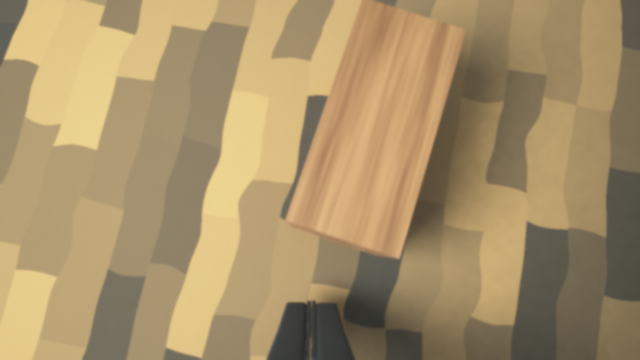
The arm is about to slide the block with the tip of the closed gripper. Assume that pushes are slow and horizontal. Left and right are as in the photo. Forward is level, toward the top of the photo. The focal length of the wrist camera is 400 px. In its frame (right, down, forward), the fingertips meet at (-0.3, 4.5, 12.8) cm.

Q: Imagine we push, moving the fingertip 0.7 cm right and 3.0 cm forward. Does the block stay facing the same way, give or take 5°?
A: Yes
